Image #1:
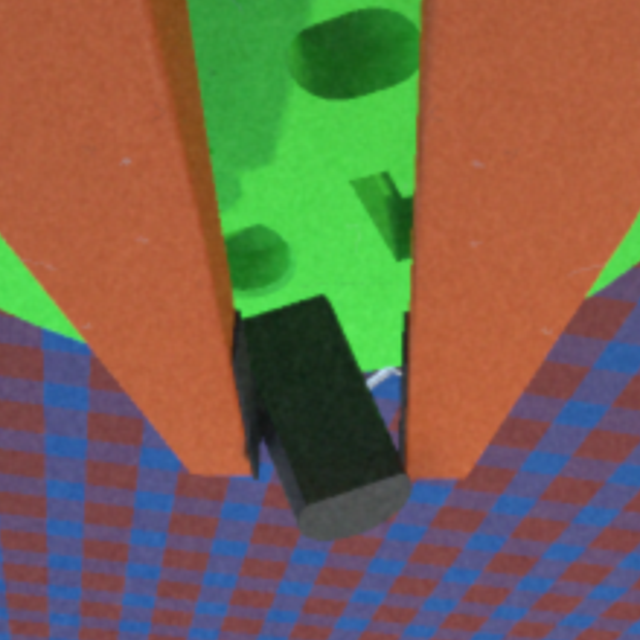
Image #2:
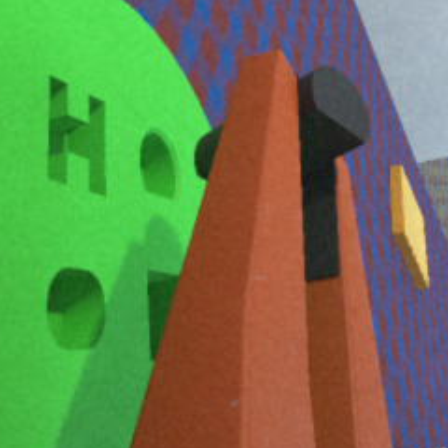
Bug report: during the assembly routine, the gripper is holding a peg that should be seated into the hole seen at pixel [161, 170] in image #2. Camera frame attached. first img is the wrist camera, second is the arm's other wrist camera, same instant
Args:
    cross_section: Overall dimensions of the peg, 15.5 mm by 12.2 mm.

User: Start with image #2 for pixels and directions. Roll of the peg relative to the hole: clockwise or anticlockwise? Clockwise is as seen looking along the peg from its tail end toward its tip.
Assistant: Clockwise

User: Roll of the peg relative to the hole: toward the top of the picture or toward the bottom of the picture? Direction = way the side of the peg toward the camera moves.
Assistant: Up

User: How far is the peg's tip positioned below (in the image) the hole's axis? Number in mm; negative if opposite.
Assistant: 2.7

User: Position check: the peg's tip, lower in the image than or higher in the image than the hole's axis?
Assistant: Lower

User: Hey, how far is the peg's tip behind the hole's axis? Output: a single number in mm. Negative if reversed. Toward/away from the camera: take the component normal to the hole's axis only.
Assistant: -12.7

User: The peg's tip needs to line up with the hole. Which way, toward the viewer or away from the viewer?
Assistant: Away

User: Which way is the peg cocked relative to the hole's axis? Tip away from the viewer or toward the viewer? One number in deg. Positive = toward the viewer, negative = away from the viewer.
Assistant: -18

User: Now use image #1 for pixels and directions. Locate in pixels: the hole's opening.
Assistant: (235, 260)

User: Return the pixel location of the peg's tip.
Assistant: (280, 328)

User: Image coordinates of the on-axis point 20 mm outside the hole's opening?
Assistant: (226, 373)

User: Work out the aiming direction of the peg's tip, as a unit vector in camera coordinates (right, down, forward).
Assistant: [-0.35, -0.86, 0.37]

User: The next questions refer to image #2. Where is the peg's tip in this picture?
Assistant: (224, 170)

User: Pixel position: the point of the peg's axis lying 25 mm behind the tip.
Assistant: (322, 116)

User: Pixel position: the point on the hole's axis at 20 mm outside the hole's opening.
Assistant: (247, 150)

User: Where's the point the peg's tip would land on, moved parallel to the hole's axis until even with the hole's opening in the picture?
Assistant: (135, 190)

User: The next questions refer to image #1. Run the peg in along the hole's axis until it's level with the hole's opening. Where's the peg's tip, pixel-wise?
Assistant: (286, 215)

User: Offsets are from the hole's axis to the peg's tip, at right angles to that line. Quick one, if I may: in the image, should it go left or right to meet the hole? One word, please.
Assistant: left
